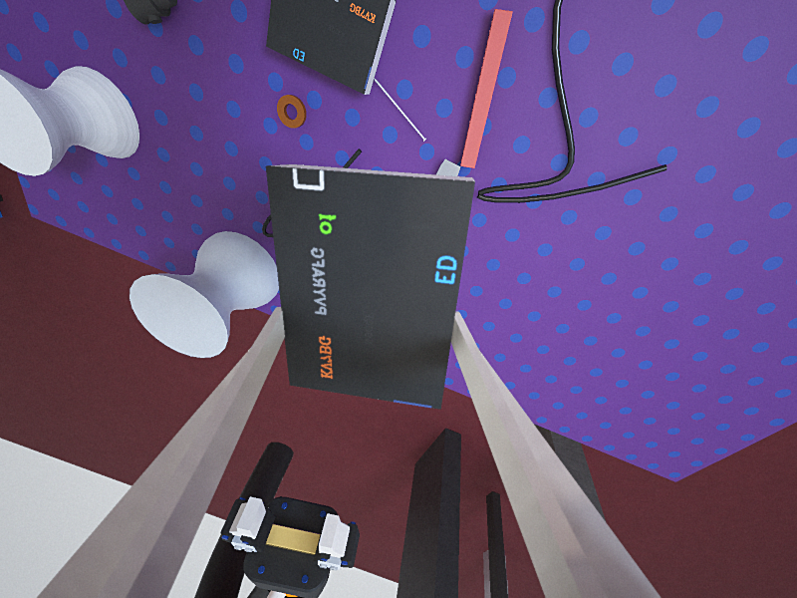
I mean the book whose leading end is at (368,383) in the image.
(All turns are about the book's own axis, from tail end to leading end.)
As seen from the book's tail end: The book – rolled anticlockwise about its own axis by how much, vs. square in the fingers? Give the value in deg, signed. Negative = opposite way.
-13

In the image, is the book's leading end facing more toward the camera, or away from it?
away
